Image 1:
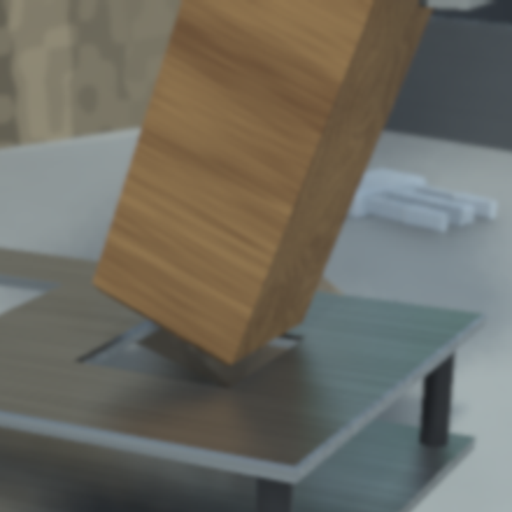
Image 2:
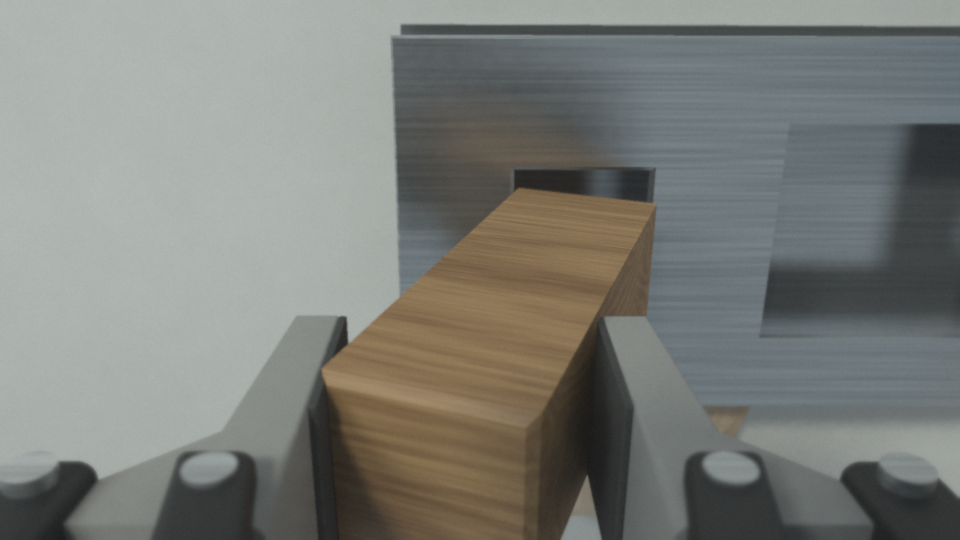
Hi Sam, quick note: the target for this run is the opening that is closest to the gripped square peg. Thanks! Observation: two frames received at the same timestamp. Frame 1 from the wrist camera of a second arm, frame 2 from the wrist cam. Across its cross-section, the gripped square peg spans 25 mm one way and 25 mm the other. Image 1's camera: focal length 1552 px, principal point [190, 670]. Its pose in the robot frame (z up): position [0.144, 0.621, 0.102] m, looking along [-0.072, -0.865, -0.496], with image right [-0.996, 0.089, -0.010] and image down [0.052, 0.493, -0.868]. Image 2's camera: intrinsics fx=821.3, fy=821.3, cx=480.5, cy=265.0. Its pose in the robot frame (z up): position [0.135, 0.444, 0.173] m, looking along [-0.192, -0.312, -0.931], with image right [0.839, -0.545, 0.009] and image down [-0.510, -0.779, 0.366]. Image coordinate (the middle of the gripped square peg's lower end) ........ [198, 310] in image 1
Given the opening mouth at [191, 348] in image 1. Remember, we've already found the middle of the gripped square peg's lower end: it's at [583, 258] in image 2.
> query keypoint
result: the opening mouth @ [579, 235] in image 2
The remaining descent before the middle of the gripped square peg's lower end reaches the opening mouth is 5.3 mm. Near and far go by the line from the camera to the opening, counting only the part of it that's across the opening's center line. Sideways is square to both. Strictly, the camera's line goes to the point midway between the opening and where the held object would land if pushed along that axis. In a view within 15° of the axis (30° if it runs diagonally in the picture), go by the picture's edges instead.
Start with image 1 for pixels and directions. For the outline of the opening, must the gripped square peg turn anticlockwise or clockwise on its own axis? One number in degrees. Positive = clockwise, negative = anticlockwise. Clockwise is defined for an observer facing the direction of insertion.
0

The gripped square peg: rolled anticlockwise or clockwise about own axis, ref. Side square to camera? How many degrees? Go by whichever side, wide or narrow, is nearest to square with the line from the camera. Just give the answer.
Clockwise, 21°
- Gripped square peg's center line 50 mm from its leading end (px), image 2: [491, 394]

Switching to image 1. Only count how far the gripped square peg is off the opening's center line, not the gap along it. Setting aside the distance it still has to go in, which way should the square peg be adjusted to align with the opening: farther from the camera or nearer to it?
Nearer

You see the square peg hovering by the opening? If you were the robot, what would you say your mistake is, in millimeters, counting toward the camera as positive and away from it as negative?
-2.4 mm

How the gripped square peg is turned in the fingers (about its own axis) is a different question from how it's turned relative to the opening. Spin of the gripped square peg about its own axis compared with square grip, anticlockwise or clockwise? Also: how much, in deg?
0°
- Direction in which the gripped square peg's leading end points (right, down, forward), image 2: [0.35, -0.37, 0.86]
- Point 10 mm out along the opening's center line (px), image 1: [191, 284]
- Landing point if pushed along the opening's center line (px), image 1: [198, 343]
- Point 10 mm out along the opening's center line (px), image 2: [586, 254]

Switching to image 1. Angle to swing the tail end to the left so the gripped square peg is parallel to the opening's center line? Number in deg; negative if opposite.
19

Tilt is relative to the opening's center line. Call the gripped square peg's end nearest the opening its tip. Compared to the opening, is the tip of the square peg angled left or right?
Left.

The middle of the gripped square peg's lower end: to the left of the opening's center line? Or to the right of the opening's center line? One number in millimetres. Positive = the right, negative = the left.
1.0

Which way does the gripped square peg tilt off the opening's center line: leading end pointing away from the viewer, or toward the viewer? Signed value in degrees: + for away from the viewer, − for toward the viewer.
9
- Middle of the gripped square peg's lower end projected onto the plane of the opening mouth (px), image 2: [580, 248]
